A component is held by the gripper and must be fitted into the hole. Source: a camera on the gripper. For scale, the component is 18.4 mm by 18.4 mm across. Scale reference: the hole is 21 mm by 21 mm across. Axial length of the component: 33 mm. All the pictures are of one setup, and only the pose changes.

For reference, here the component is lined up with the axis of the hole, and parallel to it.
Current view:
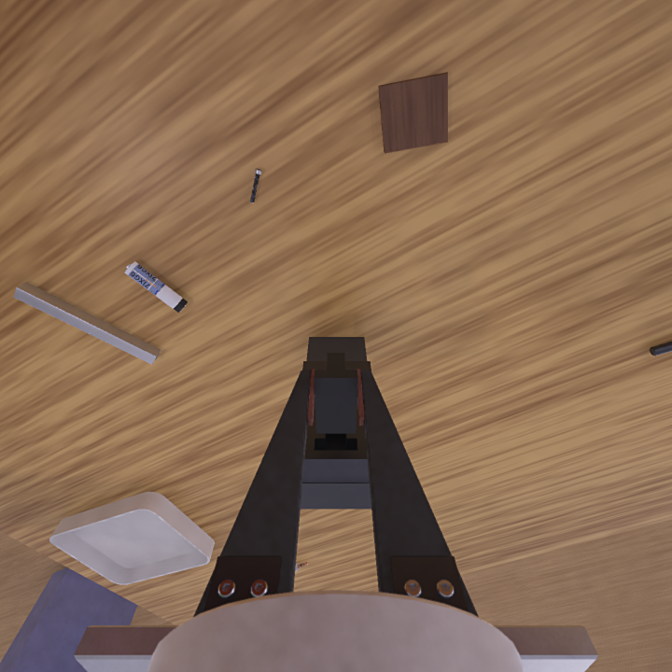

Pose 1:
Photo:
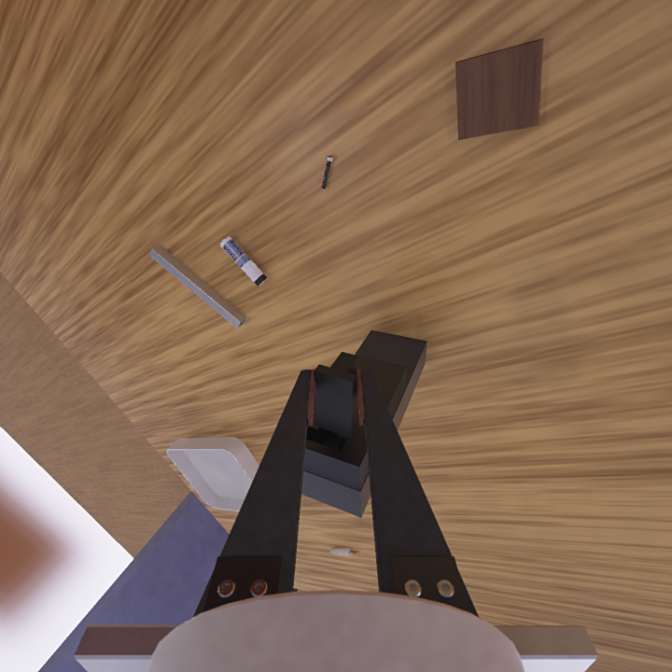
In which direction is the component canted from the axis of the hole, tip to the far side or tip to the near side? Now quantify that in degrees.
near side, 0.7 deg
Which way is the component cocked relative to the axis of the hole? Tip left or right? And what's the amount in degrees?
left, 3.0 deg
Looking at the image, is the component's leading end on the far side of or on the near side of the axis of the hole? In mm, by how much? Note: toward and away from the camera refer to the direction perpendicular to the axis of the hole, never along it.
0 mm
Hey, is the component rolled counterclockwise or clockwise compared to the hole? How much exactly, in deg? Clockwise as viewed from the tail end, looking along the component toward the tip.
clockwise, 1.2 deg
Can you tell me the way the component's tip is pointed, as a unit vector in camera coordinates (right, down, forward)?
[0.00, 0.84, 0.54]
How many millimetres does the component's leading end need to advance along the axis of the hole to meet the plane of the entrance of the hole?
6 mm

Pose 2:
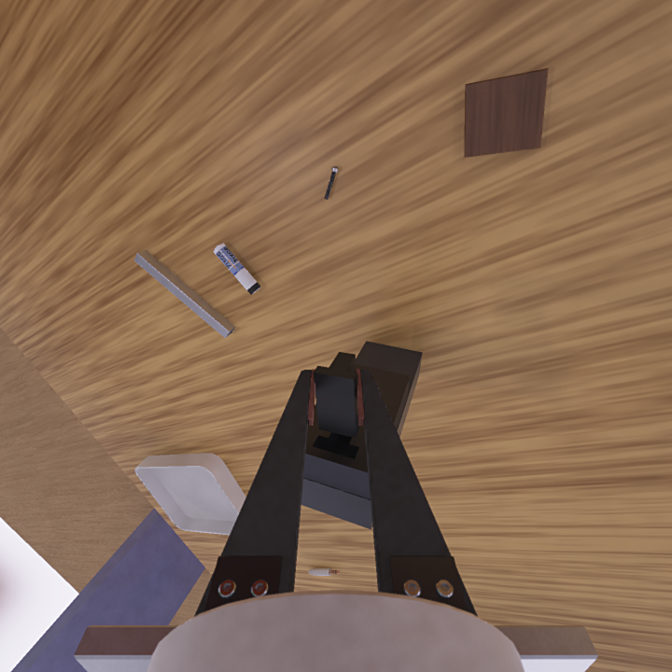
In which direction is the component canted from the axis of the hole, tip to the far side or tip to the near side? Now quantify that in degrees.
near side, 0.5 deg
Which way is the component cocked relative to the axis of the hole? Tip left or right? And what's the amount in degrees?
right, 3.7 deg
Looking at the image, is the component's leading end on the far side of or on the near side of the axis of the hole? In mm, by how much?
far side, 4 mm
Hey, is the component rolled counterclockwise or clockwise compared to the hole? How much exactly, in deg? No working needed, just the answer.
counterclockwise, 0.2 deg
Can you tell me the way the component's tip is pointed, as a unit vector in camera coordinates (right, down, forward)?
[0.05, 0.86, 0.50]
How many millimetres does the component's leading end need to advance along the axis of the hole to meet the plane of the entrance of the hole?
7 mm

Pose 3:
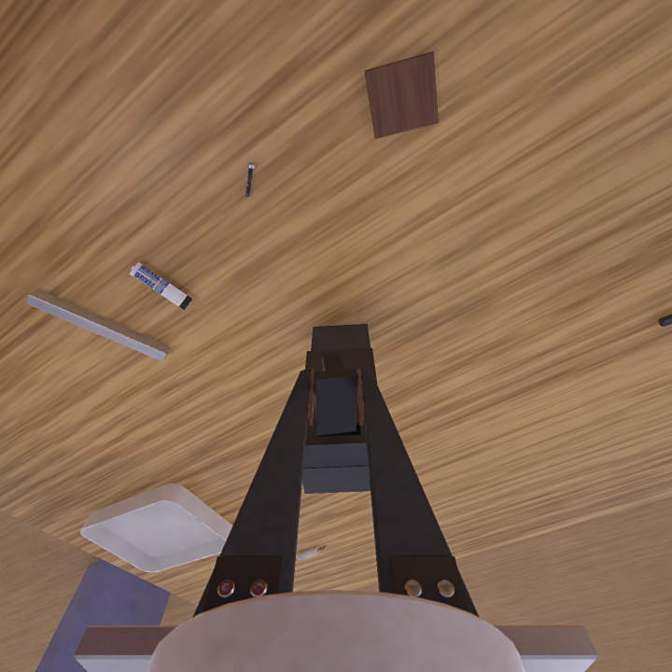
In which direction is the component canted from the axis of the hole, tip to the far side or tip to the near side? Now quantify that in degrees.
near side, 1.6 deg
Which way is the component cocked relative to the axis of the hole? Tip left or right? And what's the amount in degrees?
left, 3.7 deg
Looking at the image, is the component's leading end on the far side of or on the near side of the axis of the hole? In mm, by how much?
near side, 7 mm
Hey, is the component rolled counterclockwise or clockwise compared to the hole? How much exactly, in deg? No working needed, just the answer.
counterclockwise, 8.9 deg
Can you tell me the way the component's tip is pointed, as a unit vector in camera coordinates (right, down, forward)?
[0.00, 0.84, 0.54]
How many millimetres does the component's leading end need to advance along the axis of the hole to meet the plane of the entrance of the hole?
8 mm

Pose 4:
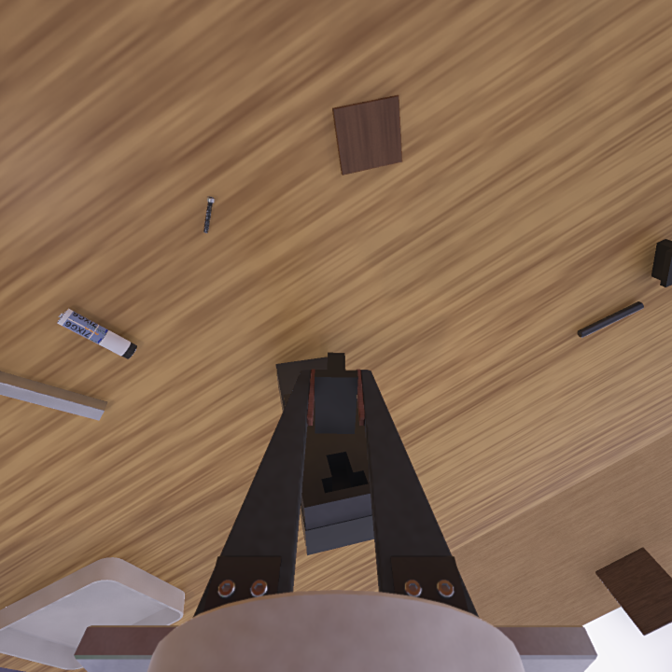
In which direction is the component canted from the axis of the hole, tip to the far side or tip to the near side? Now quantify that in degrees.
near side, 0.7 deg
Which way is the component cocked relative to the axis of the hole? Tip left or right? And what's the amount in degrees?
left, 1.2 deg
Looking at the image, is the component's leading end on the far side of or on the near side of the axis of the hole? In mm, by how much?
far side, 13 mm
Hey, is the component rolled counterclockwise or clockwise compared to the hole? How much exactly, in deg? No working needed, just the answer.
clockwise, 13.6 deg
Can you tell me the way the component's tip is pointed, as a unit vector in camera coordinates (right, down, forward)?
[-0.02, 0.85, 0.53]
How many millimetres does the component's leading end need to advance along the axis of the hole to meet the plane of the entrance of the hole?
21 mm

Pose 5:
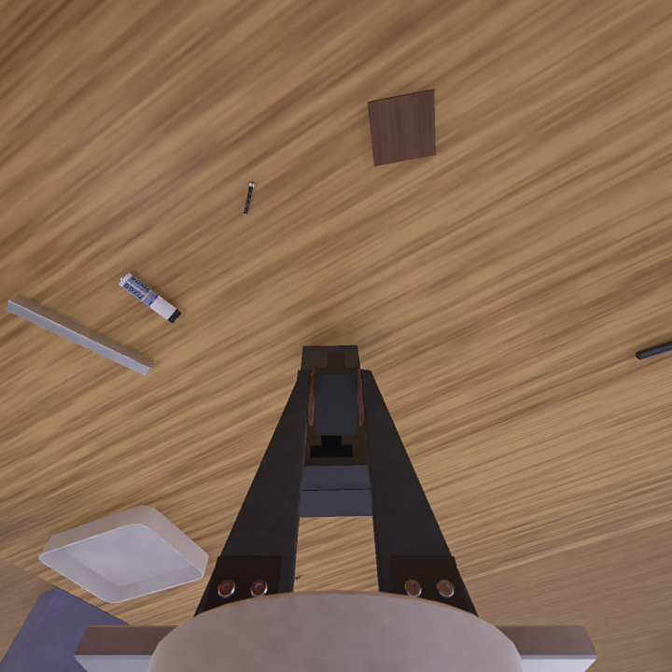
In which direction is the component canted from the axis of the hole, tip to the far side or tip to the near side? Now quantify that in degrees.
near side, 4.1 deg
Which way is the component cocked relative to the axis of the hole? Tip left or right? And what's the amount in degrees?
left, 0.5 deg
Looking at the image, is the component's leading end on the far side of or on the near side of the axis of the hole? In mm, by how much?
near side, 2 mm
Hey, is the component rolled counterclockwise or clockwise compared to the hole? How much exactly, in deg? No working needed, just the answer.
clockwise, 0.8 deg
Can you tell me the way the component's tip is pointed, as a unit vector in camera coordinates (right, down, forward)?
[-0.01, 0.89, 0.45]
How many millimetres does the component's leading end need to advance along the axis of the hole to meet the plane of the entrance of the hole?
15 mm

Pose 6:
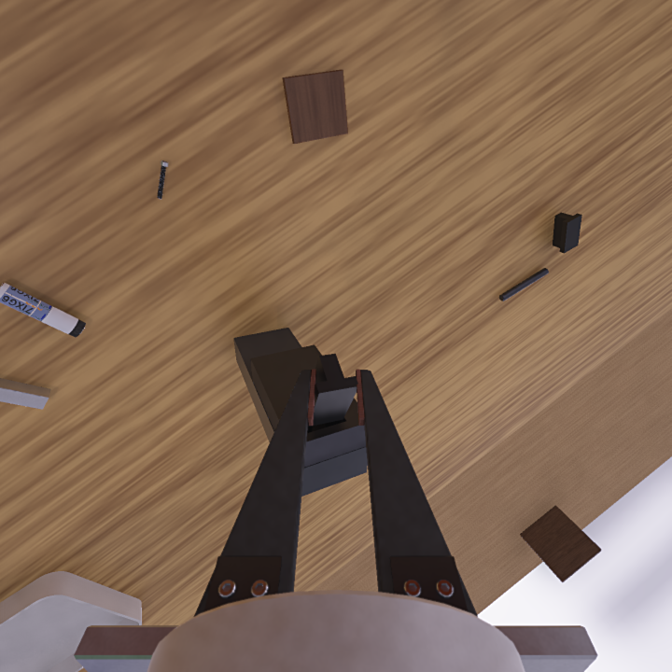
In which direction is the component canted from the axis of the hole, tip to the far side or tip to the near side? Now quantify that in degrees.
far side, 20.4 deg
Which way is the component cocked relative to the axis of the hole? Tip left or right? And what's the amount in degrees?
left, 9.0 deg
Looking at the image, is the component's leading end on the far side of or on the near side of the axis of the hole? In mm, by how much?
near side, 1 mm
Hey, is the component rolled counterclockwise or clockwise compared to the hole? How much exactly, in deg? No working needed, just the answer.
clockwise, 4.9 deg
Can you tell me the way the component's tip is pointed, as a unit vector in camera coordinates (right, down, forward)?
[-0.20, 0.61, 0.77]
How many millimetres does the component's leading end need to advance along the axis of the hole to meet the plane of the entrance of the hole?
6 mm

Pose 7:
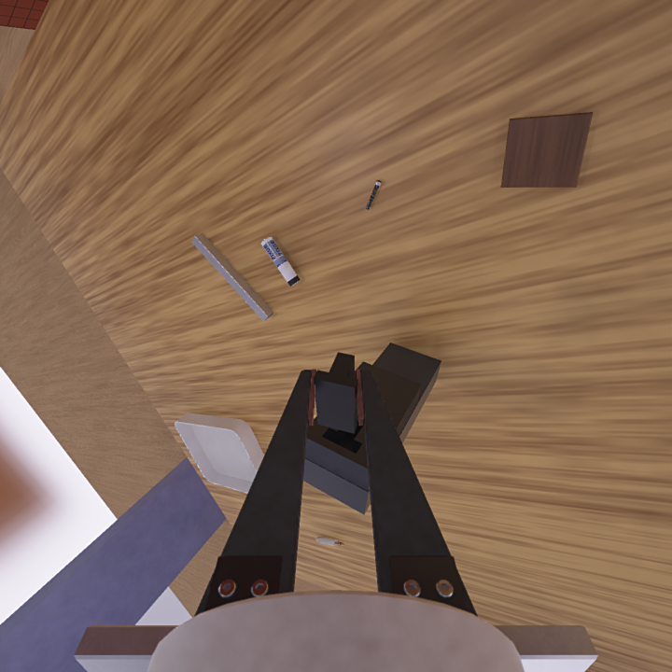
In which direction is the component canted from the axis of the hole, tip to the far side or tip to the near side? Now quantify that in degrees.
far side, 7.7 deg
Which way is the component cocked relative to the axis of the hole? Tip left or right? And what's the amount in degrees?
right, 4.1 deg
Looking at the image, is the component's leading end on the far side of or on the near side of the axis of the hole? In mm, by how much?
near side, 9 mm
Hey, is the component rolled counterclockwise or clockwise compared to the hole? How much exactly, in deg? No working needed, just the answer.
counterclockwise, 11.8 deg
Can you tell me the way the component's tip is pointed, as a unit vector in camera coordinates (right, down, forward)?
[0.03, 0.75, 0.67]
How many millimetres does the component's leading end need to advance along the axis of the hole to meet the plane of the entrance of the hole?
23 mm
